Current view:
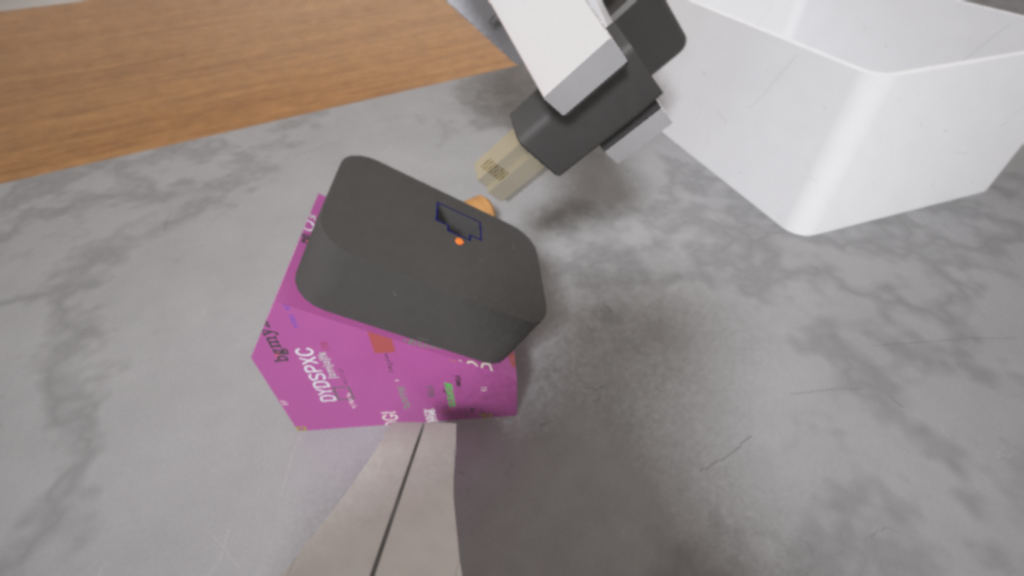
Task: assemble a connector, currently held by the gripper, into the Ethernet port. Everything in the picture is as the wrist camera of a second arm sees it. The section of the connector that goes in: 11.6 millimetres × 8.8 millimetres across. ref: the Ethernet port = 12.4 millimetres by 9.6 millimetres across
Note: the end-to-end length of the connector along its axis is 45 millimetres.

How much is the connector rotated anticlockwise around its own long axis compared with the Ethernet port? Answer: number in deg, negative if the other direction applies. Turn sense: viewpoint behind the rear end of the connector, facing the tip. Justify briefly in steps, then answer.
Across its tip, its midline runs from (475, 172) to (505, 193)
Matched to the Ethernet port, that would run from (474, 169) to (505, 196)
So it's rolled about 12° anticlockwise
Answer: 12
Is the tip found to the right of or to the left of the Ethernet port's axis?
right
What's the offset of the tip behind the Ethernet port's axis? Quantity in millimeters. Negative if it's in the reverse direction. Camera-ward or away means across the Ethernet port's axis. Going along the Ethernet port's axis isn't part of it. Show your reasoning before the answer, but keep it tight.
Tip at (490, 183), Ethernet port at (459, 221)
Gap along the axis ≈ 10.5 mm
Pushed straight in, it lands at (471, 212)
Its miss has a component of 13.9 px away from the viewer
Scale that way ≈ 1.89 px/mm
Offset = 13.9 / 1.89 = 7.4 mm
Answer: 7.4
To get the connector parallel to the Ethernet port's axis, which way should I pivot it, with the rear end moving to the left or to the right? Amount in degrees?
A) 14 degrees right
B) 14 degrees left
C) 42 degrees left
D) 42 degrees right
B
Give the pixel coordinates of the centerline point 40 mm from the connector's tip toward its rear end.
(618, 75)
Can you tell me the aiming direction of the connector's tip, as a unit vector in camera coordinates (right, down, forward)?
[-0.74, 0.51, 0.44]
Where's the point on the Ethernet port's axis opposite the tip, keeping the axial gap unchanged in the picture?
(479, 191)
